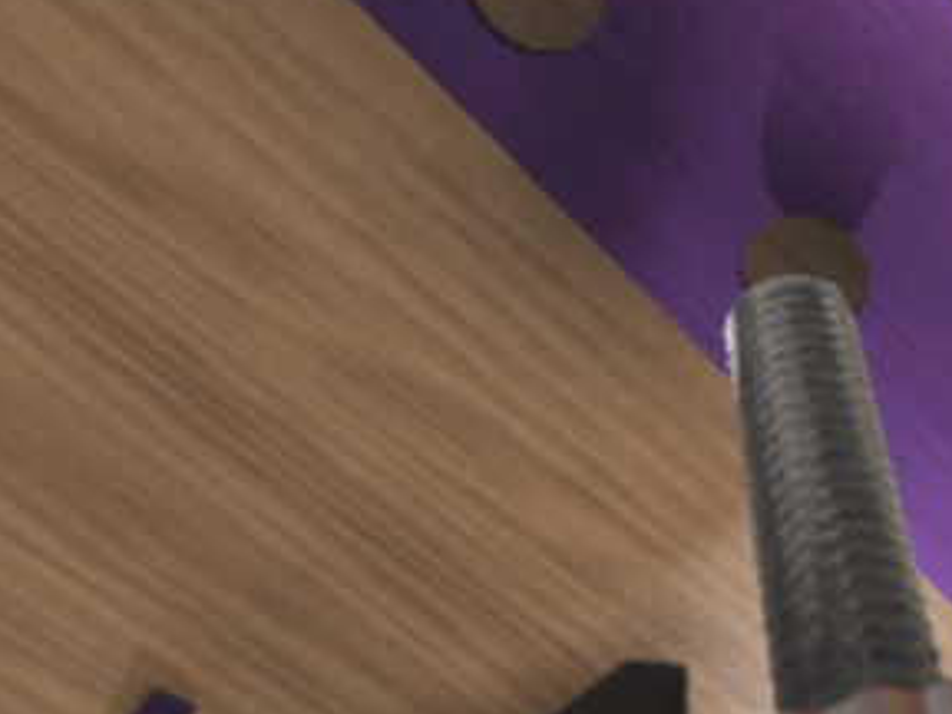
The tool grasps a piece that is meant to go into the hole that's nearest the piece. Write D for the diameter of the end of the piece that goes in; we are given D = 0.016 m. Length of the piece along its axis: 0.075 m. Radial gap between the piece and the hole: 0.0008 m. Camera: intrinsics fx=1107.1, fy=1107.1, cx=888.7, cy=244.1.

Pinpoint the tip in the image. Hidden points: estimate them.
(788, 318)
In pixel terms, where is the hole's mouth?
(804, 276)
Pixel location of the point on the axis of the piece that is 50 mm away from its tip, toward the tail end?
(859, 686)
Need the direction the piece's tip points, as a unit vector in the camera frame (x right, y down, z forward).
[-0.20, -0.61, 0.77]
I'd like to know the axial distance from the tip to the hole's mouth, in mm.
10.3 mm
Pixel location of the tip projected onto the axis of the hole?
(792, 312)
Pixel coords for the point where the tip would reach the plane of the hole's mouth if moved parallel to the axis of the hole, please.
(800, 282)
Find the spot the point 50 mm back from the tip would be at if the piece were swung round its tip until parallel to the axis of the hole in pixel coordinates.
(697, 599)
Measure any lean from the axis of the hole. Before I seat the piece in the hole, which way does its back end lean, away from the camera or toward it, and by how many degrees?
Away from the camera, by 9 degrees.
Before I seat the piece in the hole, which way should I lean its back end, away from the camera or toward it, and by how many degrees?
Toward the camera, by 9 degrees.
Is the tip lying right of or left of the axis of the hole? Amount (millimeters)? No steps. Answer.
left, 0.2 mm
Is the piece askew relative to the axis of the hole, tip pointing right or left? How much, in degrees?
left, 19 degrees
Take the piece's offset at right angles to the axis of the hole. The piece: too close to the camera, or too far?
Too far
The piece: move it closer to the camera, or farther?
Closer
